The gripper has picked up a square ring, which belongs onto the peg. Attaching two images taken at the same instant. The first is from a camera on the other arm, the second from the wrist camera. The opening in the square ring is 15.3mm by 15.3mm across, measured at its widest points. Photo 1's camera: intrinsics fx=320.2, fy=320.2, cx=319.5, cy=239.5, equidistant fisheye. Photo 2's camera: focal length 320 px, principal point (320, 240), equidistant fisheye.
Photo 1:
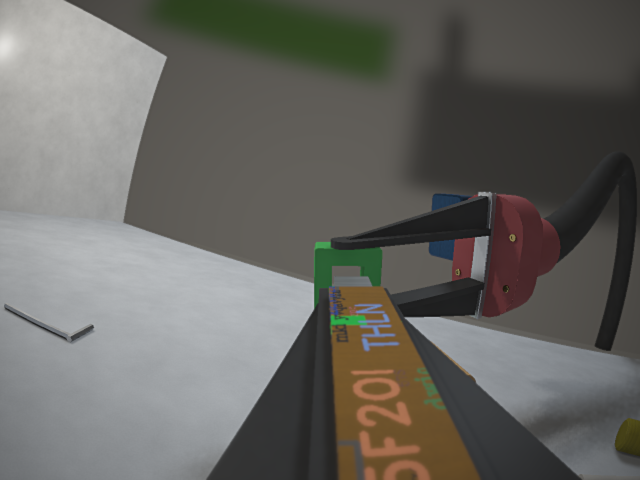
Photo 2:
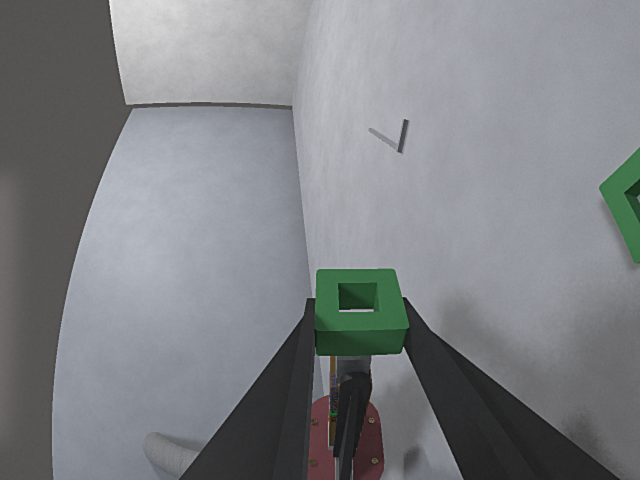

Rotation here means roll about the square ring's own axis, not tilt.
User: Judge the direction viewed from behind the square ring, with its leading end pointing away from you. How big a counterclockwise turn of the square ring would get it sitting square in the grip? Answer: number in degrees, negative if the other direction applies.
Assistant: 0.0
